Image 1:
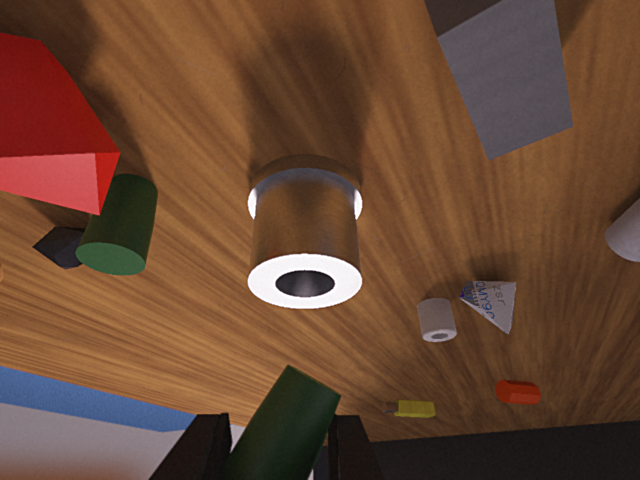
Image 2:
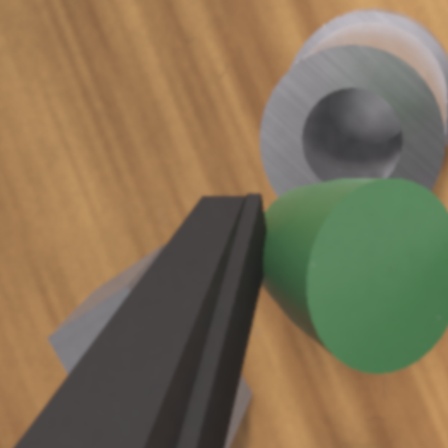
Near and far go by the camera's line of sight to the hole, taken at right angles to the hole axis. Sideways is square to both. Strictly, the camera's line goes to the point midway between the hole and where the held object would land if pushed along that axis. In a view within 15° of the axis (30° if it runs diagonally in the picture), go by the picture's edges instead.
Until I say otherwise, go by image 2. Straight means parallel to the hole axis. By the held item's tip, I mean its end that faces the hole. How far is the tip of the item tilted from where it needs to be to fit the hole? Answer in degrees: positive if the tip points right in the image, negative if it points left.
-20.0°
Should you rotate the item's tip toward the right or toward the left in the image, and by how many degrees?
Toward the right, 20.0°
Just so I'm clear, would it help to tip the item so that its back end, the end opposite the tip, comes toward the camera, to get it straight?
No
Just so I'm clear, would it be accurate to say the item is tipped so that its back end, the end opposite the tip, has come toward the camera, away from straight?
Yes
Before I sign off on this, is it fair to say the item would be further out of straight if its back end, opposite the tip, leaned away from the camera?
No
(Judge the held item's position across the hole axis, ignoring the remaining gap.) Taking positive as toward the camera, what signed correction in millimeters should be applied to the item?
+5.5 mm
